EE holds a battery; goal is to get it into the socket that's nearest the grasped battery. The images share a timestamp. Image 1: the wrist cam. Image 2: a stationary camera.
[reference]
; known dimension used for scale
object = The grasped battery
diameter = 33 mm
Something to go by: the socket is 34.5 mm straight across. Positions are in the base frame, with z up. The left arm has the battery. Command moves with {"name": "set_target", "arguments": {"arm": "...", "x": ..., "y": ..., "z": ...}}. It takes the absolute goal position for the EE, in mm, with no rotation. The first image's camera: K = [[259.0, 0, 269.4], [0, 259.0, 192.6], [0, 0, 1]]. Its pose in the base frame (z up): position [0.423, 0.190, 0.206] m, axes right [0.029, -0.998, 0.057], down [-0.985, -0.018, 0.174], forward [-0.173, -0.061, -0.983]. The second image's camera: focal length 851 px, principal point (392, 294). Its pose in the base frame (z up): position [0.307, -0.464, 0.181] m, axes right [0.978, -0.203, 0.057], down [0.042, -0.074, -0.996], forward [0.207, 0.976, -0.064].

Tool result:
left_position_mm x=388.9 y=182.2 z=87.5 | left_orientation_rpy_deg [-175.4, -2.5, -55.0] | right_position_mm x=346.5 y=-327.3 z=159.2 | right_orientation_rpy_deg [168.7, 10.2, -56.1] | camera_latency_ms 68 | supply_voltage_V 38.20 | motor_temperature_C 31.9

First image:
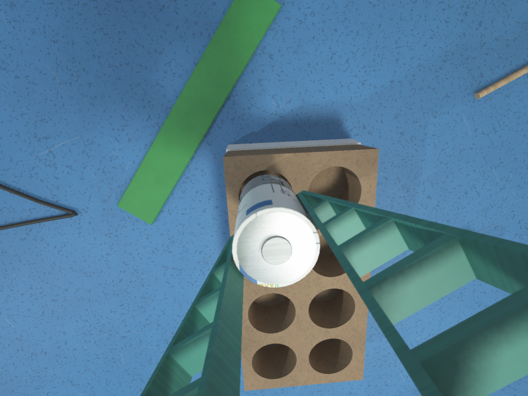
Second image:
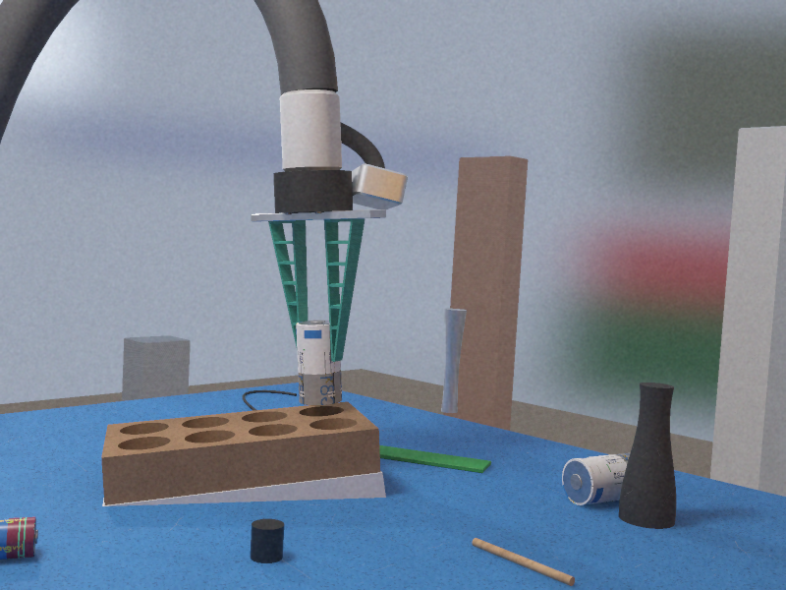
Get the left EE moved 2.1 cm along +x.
{"name": "set_target", "arguments": {"arm": "left", "x": 409.9, "y": 182.2, "z": 87.5}}
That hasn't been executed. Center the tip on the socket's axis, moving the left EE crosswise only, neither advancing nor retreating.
{"name": "set_target", "arguments": {"arm": "left", "x": 389.1, "y": 182.6, "z": 87.5}}
